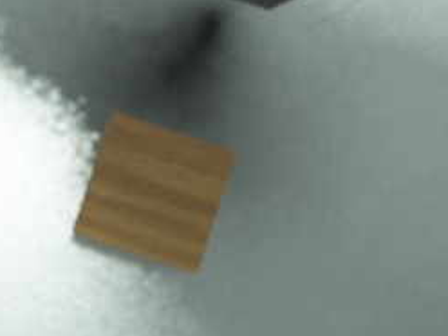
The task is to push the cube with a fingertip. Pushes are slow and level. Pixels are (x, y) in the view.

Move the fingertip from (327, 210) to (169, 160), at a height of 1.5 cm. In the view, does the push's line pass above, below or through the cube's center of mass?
Above it

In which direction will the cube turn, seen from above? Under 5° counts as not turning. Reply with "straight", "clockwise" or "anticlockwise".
anticlockwise
